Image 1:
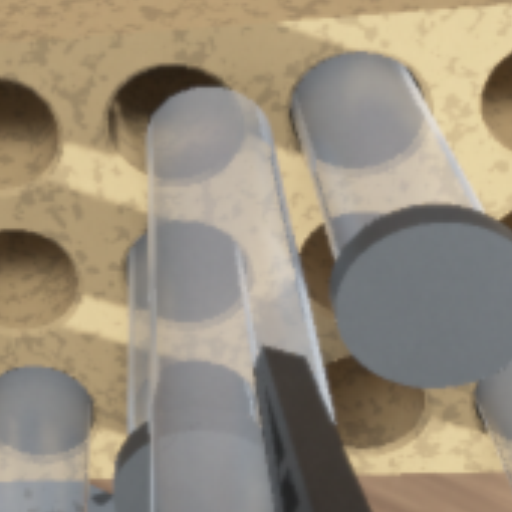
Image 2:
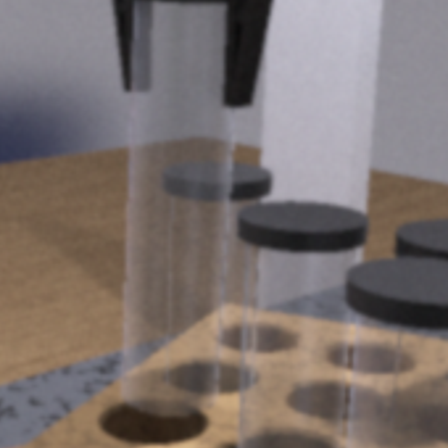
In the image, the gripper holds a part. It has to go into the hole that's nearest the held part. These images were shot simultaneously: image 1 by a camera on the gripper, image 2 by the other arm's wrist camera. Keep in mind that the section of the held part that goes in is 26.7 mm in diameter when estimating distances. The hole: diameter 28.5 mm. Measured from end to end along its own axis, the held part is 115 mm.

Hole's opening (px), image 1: (172, 126)
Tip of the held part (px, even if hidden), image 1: (208, 138)
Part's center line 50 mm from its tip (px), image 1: (226, 293)
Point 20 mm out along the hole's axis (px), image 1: (176, 175)
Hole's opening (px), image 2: (153, 421)
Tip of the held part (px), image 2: (169, 398)
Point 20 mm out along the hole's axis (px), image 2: (154, 353)
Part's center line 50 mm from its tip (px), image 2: (177, 227)
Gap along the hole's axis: 4 mm
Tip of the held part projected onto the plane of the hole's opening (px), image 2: (168, 412)
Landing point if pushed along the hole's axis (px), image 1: (207, 129)

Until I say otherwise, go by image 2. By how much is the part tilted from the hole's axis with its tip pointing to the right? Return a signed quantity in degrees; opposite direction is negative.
-1

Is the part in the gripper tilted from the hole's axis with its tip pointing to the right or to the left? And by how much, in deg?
Left, 1°

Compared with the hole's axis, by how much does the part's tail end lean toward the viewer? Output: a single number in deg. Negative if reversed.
1

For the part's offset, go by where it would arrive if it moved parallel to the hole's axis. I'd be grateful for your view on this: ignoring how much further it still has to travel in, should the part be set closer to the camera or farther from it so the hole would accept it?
closer
